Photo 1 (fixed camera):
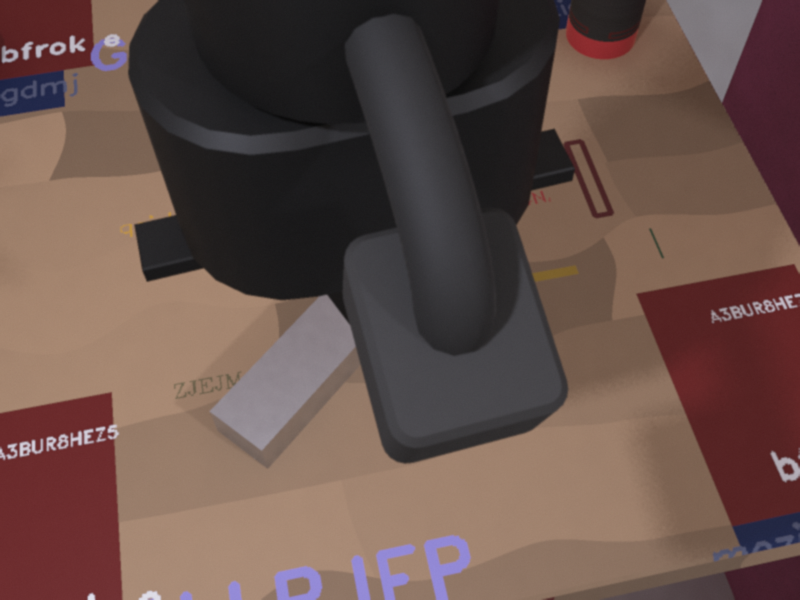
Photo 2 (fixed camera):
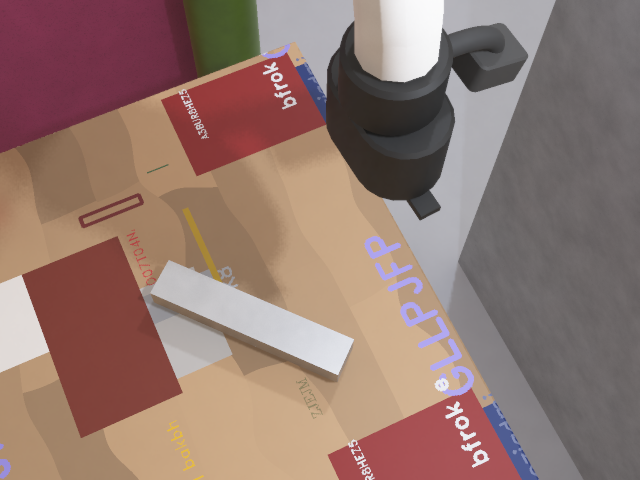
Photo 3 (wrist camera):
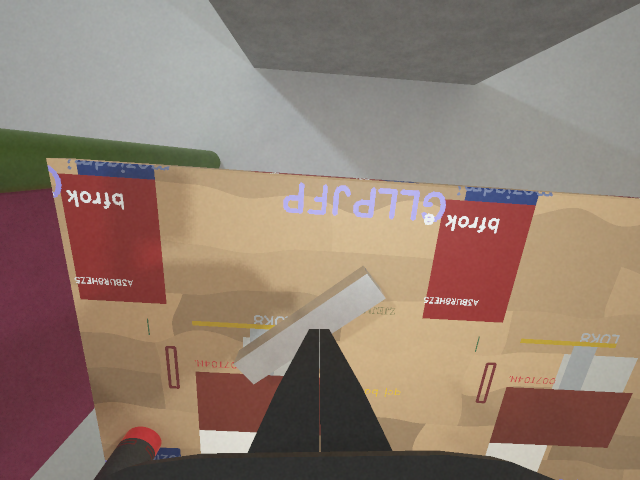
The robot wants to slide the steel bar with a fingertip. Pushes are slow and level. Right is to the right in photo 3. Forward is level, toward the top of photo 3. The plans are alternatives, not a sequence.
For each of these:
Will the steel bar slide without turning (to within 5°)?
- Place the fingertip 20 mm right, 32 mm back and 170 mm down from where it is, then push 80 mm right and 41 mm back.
No.
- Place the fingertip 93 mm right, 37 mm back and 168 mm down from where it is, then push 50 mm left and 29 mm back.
Yes.
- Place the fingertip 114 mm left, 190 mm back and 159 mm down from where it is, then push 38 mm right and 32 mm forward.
Yes.
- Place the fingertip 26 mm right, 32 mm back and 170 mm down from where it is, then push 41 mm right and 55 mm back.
No.
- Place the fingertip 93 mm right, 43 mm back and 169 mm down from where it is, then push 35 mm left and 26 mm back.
Yes.
